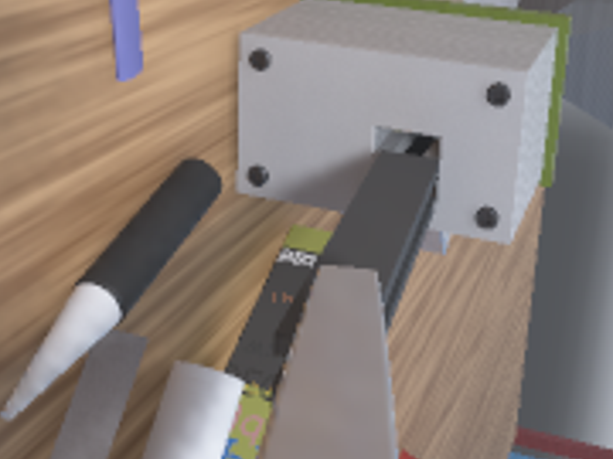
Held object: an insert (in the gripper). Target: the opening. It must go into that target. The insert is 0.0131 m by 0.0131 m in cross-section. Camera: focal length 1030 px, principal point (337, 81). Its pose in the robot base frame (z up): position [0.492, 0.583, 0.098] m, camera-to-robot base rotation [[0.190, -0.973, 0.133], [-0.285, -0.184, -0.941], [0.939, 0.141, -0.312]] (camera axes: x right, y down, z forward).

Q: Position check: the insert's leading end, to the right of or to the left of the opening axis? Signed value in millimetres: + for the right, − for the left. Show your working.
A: Tip at (408, 180), opening at (404, 164)
Gap along the axis ≈ 1.6 mm
Pushed straight in, it lands at (410, 178)
Its miss has a component of 5.7 px to the right
Scale that way ≈ 4.37 px/mm
Offset = 5.7 / 4.37 = 1.3 mm
Answer: 1.3
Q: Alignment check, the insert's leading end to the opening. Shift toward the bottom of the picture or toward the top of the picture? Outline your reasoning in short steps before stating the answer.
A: Tip at (408, 180), opening at (404, 164)
Gap along the axis ≈ 1.6 mm
Pushed straight in, it lands at (410, 178)
Its miss has a component of 13.1 px toward the bottom of the picture
Scale that way ≈ 4.2 px/mm
Offset = 13.1 / 4.2 = 3.1 mm
Answer: Up
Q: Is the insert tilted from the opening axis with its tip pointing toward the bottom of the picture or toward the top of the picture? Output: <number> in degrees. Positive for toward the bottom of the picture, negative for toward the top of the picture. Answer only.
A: -1
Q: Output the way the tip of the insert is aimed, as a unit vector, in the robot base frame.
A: [0.45, -0.89, -0.10]
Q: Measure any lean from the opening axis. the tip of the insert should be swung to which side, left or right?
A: right
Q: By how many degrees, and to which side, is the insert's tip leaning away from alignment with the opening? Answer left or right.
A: 6 degrees, left
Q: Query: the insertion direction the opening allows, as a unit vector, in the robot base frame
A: [0.44, -0.90, 0.00]
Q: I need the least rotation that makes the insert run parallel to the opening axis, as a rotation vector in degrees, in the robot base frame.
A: [-5, -3, 0]
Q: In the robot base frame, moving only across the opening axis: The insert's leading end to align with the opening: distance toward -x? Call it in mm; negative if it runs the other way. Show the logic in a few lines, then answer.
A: Move to the right ≈ -1.3 mm, along [0.04, 0.02, 1.00]
Move toward the bottom of the picture ≈ -3.1 mm, along [-0.89, -0.44, 0.05]
x: -1.3 × 0.04 + -3.1 × -0.89 = 2.7 mm
Answer: -2.7
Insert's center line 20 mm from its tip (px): (390, 217)
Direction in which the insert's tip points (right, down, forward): [0.24, -0.29, 0.93]
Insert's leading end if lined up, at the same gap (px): (402, 166)
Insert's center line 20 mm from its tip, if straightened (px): (380, 215)
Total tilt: 6°
